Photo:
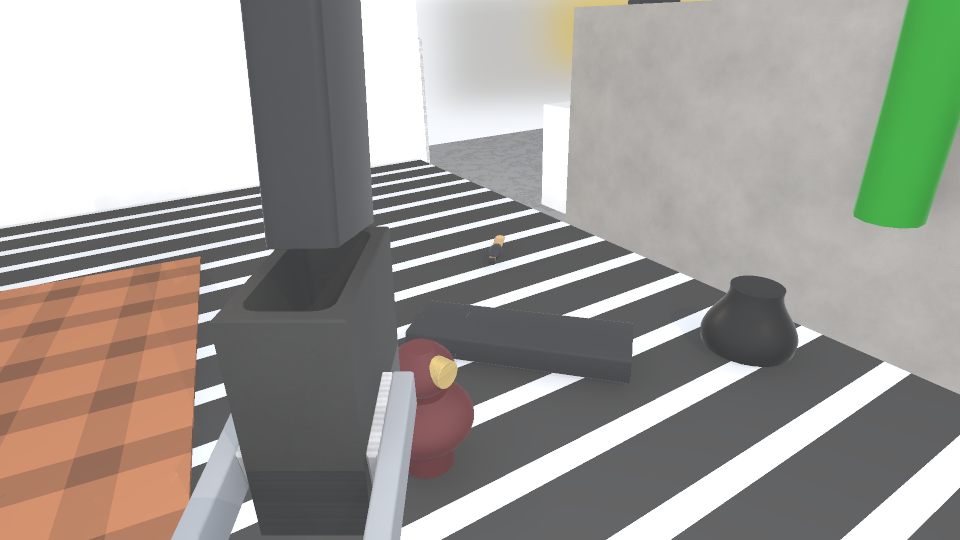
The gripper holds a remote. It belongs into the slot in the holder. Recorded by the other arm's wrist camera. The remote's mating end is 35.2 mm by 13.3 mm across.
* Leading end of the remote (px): (327, 233)
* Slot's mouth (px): (315, 264)
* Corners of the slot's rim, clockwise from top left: (303, 230), (373, 230), (332, 311), (235, 311)
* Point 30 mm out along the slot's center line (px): (293, 109)
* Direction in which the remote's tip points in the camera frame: [0.01, 0.97, 0.23]
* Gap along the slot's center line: 4 mm
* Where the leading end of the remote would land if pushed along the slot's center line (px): (329, 249)

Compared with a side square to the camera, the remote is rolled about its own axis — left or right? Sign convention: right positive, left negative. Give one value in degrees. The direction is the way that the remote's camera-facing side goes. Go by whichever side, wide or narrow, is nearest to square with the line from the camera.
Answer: -16

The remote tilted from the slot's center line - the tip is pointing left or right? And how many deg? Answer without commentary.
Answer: Left, 3°

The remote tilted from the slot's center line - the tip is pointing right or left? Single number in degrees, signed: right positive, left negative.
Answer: -3

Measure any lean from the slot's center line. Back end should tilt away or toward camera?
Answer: toward

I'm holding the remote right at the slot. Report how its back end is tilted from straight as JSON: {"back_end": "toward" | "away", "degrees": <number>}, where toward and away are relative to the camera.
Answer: {"back_end": "away", "degrees": 11}

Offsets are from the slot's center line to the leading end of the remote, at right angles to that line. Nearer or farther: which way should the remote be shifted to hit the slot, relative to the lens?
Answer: Nearer

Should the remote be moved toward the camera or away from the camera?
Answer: toward the camera
